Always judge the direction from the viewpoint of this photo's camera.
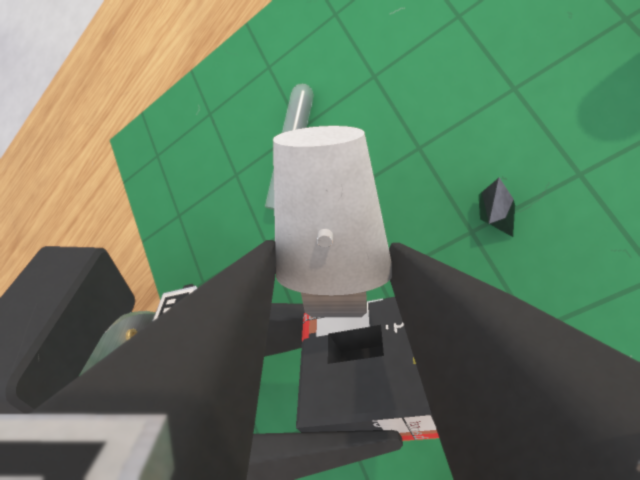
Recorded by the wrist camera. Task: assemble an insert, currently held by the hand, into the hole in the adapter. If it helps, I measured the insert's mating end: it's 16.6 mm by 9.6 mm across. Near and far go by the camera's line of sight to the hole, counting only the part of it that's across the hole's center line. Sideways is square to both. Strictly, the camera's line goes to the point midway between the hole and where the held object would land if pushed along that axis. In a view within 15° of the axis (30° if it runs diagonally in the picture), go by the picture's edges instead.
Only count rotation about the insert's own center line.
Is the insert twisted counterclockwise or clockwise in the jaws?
Clockwise
